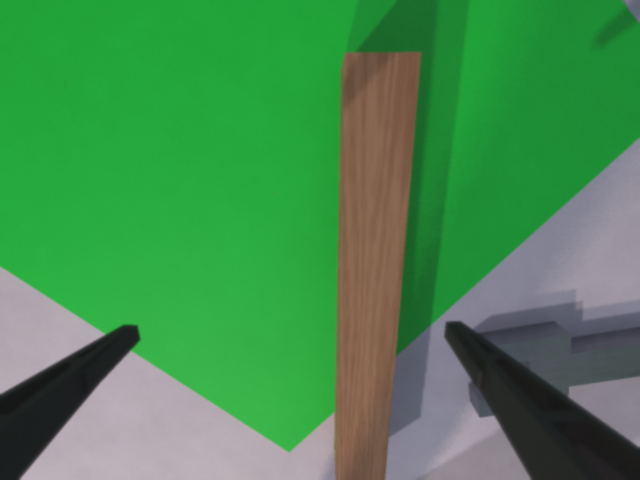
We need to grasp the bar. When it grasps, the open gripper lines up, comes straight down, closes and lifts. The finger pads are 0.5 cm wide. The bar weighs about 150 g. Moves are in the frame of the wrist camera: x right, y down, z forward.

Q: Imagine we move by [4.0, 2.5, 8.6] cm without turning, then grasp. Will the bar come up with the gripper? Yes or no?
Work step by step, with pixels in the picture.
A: Open fingertips: [295, 330] and [453, 328]
Their height above the table: 2.1 cm
Way in: clear.
The fingers overlap it by 0.9 cm from their tips.
Width at the pads: 3.0 cm
Once gripped, the pads press on it head-on.
Weight: about 150 g
Center of mass: [365, 306], 1.2 cm horizontally from the middle of where it's gripped
The pads can hold that.
Answer: Yes
